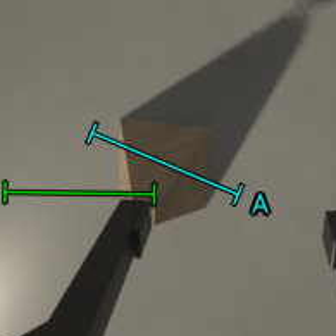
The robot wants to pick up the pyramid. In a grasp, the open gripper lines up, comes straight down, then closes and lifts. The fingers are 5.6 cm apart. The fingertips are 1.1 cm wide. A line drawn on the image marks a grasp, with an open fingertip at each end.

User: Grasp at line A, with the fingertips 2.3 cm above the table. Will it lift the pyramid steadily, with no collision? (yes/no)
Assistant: no
